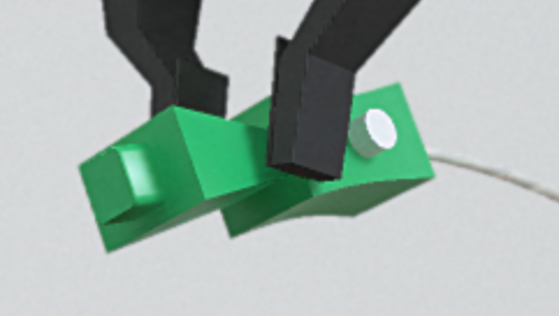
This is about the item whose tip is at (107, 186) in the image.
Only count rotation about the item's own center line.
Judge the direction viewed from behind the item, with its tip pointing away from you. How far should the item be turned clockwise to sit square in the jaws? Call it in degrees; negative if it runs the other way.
-16
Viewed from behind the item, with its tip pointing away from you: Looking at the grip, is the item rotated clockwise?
yes
